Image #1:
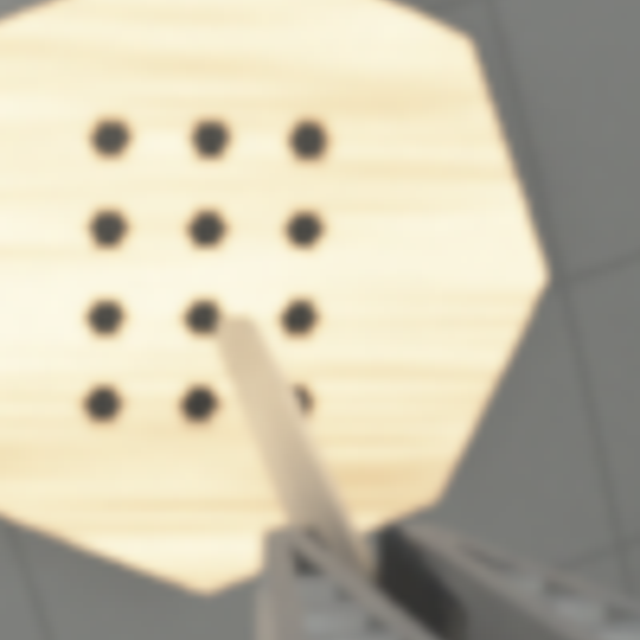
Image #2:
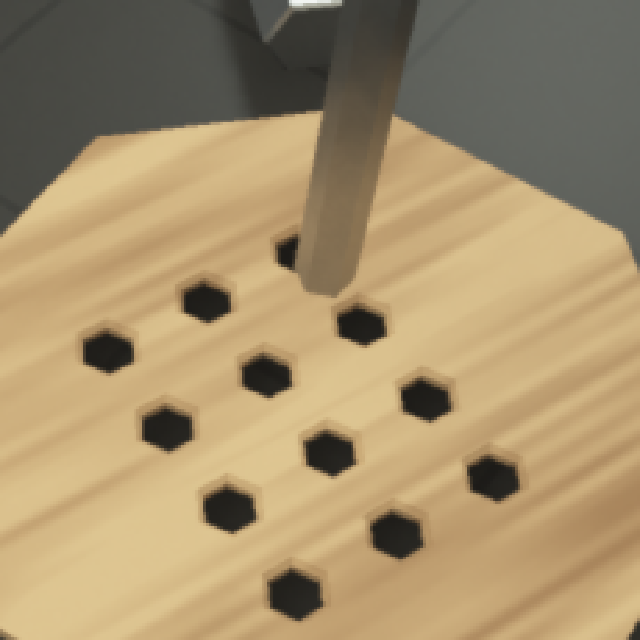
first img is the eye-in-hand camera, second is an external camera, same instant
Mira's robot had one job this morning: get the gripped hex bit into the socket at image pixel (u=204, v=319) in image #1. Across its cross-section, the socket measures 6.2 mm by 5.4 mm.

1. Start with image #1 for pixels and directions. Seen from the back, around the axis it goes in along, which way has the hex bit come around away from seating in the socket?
Counterclockwise
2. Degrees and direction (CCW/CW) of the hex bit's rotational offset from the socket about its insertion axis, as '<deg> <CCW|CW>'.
16.3 CCW
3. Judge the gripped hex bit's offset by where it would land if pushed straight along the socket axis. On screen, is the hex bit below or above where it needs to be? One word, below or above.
above
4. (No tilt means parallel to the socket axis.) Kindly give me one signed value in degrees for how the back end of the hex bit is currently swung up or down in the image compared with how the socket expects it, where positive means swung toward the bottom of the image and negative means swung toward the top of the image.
+3.8°
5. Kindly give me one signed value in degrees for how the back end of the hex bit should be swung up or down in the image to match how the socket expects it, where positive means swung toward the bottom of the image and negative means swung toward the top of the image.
-3.8°
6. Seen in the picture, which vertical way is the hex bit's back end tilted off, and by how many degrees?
Down, 3.8°
